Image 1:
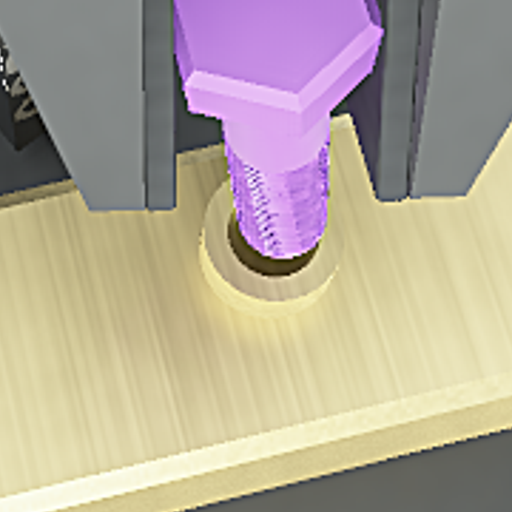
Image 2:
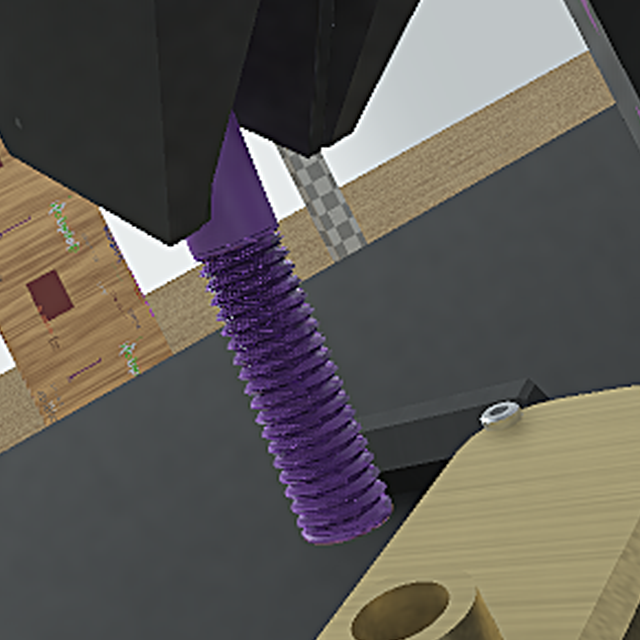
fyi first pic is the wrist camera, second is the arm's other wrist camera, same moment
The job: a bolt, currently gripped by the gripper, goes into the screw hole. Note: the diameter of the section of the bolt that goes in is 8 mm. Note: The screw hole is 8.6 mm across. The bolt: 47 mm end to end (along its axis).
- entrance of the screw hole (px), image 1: (273, 231)
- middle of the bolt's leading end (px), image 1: (282, 215)
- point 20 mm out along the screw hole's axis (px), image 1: (295, 164)
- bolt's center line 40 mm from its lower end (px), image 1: (271, 45)
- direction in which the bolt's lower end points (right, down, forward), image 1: [0.13, 0.37, 0.92]
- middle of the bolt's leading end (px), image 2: (348, 524)
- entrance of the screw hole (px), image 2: (399, 612)
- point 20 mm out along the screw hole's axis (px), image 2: (288, 391)
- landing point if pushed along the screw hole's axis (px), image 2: (392, 611)
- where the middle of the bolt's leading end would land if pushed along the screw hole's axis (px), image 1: (274, 240)
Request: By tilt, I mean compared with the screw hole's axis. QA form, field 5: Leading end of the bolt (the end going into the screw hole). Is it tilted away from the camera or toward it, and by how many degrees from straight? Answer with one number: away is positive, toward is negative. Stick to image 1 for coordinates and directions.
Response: 2.4°
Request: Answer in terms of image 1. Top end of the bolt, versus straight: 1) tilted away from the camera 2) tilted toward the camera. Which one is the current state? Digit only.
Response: 2
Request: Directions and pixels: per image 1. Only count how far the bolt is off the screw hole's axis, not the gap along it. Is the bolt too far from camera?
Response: No
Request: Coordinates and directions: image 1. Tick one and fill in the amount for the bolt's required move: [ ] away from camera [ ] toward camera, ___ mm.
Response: Away from camera, 1 mm
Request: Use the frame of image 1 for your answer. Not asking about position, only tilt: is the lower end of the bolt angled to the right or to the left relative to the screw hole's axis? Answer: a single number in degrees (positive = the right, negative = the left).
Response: +5.9
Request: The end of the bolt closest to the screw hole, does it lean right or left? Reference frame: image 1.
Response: It leans right.
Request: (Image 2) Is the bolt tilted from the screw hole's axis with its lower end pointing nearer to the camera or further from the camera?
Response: nearer
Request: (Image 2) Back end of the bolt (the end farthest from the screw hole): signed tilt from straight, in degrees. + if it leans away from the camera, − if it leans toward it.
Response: 3.9°
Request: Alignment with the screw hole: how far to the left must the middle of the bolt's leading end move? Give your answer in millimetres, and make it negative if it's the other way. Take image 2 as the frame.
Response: 0
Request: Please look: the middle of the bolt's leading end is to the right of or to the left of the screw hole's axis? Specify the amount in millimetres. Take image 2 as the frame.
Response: 0 mm
